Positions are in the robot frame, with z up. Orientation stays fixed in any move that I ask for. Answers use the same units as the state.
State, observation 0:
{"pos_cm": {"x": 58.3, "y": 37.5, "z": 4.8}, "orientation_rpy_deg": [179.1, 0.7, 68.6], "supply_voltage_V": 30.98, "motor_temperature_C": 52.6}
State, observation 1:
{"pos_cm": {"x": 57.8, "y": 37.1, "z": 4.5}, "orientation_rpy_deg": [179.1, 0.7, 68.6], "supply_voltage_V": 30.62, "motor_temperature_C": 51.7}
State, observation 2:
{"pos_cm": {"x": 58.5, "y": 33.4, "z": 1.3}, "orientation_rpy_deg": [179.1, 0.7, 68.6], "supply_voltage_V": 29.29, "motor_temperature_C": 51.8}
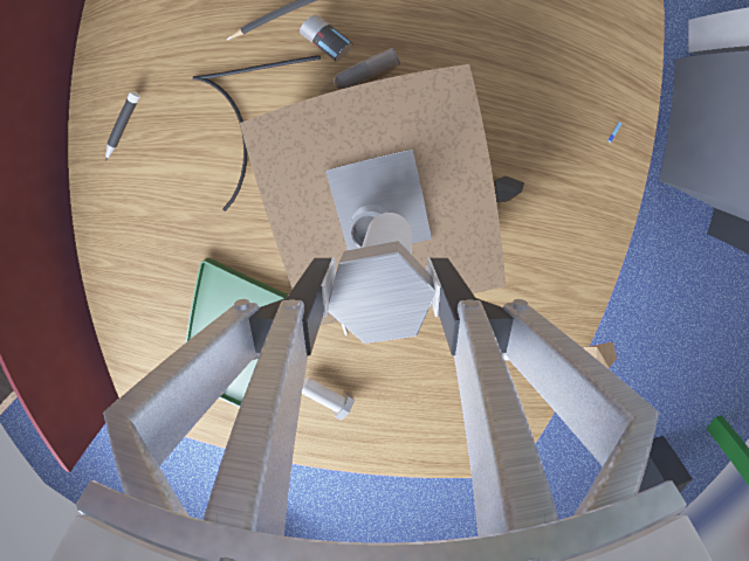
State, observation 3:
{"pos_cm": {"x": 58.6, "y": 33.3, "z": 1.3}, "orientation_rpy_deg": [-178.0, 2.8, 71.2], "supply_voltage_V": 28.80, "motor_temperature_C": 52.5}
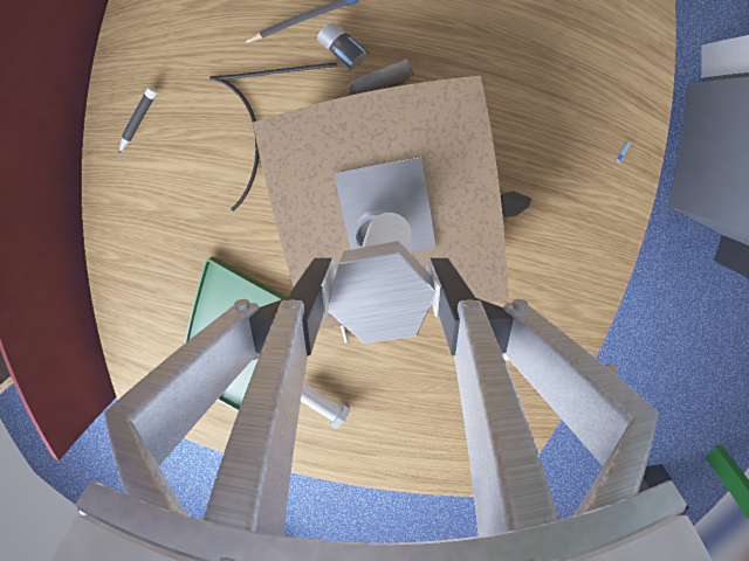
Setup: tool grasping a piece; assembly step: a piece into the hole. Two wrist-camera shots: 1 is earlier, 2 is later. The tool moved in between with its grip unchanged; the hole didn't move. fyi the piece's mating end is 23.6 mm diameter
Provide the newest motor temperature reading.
52.5 C
